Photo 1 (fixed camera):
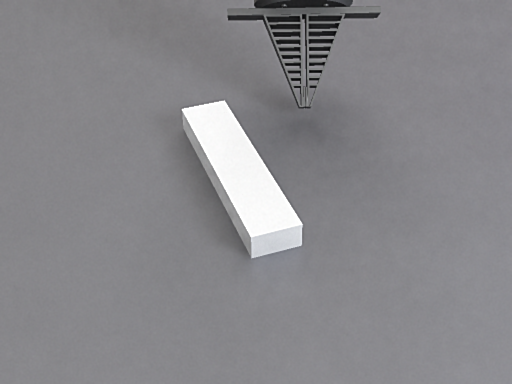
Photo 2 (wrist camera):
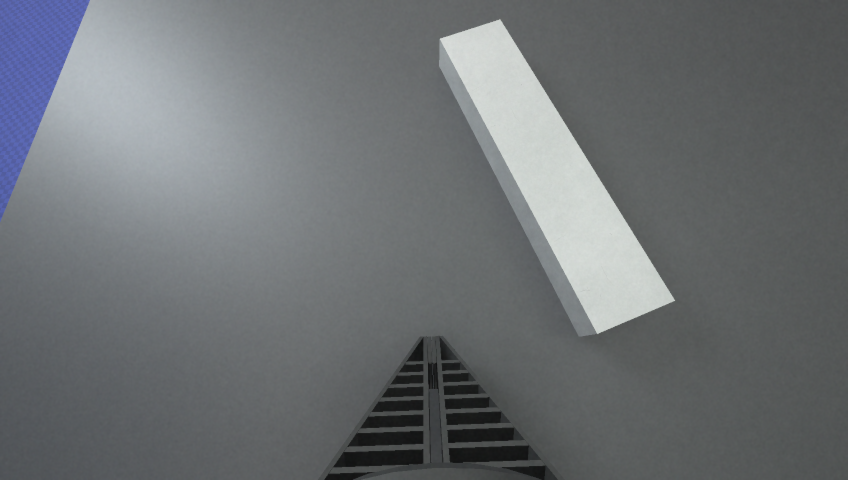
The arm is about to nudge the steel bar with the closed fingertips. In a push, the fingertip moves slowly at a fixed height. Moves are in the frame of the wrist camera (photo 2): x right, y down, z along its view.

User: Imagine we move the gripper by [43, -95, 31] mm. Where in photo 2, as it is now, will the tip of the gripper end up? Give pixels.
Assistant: [513, 145]

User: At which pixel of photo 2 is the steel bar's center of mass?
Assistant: [535, 161]

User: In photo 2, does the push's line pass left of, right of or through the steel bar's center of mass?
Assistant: Left of it

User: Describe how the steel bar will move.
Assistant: It slides, and turns clockwise by about 5° (seen from above).
